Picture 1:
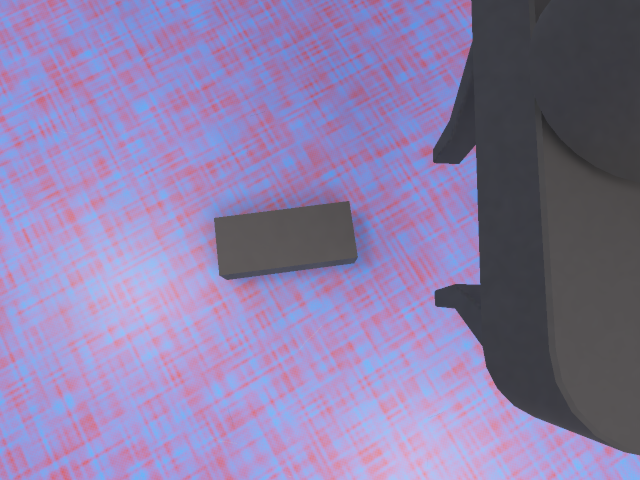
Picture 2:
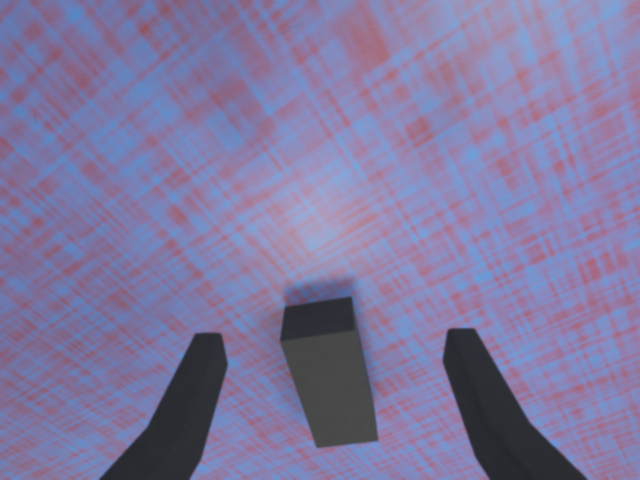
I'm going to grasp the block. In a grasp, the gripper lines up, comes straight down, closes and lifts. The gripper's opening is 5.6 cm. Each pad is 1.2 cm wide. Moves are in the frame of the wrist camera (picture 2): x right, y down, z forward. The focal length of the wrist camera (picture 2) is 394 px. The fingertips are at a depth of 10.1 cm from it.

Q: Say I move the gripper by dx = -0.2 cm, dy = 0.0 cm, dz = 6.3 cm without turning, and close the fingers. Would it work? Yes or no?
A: No

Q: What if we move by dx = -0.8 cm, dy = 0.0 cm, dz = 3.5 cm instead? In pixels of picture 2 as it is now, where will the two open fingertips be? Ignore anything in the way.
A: [226, 321] and [388, 318]

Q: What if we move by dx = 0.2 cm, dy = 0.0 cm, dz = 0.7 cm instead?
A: [237, 343] and [443, 339]

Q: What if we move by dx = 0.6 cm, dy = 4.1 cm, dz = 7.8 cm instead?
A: [280, 391] and [403, 389]

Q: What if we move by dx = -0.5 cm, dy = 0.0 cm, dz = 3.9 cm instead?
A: [238, 319] and [396, 316]

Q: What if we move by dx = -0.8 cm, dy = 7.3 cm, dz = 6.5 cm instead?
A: [242, 478] and [375, 477]

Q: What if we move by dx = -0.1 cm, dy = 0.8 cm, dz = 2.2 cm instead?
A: [239, 354] and [420, 351]
